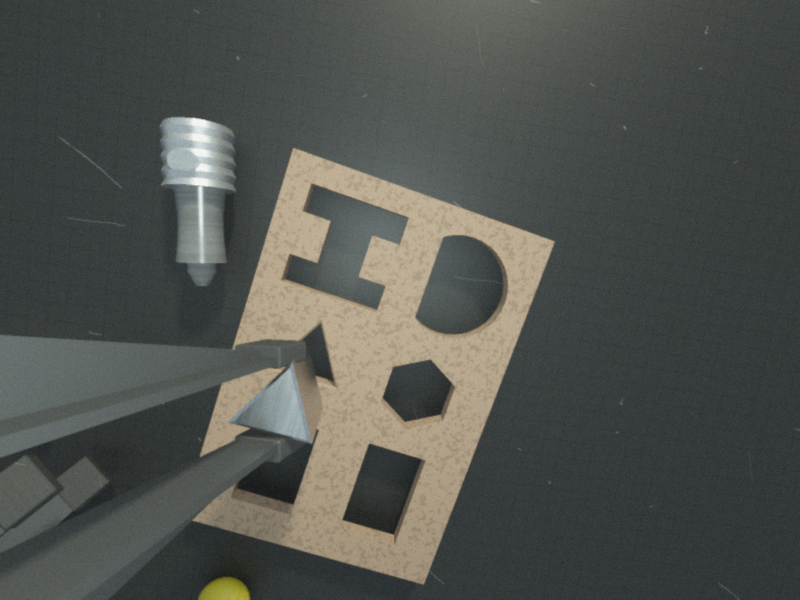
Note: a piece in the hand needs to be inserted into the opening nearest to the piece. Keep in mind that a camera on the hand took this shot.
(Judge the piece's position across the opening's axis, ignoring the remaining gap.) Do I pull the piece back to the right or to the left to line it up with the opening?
right

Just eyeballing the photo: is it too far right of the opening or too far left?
It's too far left.

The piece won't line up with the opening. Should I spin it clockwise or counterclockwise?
Spin it 2° clockwise.

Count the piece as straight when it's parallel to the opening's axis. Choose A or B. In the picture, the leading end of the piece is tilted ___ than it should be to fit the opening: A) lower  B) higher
A

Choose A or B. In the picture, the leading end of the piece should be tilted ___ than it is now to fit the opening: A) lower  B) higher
B

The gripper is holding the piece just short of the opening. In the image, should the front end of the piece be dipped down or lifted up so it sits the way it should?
up

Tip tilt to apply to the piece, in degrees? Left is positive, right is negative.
-4°

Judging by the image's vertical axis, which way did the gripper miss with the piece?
Down

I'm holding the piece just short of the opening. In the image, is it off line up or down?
down
